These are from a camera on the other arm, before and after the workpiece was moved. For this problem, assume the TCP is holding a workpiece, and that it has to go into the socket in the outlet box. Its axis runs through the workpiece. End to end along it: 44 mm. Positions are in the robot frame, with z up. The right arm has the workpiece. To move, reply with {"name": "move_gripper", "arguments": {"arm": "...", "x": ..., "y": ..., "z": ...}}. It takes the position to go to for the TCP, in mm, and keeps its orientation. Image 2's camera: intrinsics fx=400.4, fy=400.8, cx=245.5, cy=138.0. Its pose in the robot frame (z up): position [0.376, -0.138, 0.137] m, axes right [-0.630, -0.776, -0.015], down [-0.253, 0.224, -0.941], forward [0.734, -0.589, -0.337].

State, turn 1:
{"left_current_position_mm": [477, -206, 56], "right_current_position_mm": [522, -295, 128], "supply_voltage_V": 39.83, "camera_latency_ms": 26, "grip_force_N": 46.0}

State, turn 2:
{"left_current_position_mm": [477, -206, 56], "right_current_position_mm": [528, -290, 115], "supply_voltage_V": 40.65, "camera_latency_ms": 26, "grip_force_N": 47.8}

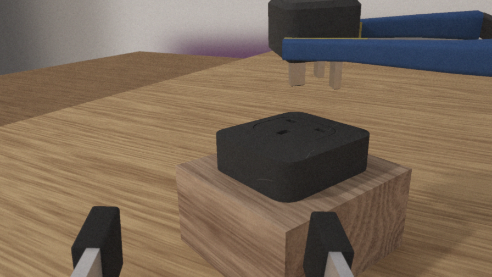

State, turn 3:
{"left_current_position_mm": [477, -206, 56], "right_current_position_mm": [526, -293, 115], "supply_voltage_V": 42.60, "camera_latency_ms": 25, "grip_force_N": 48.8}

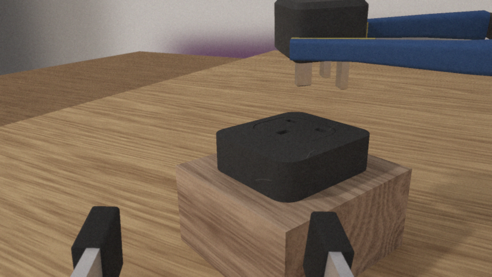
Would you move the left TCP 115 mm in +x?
{"name": "move_gripper", "arguments": {"arm": "left", "x": 592, "y": -206, "z": 56}}
